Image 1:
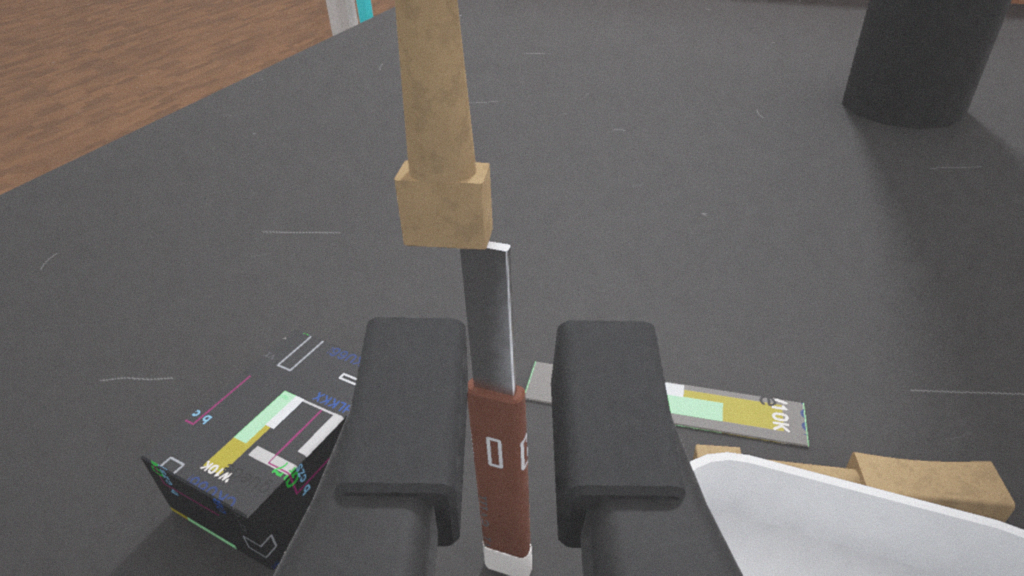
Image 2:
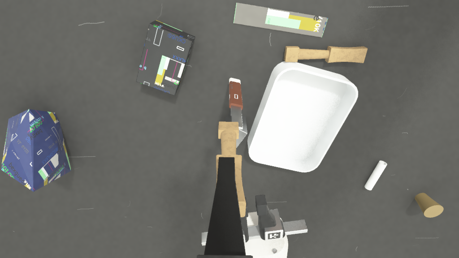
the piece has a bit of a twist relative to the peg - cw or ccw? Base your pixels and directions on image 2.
ccw
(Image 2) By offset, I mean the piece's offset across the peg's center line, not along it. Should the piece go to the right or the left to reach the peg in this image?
The right
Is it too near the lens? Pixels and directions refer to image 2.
Yes
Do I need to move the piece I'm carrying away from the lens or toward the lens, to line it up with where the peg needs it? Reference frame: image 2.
I need to move it away from the lens.
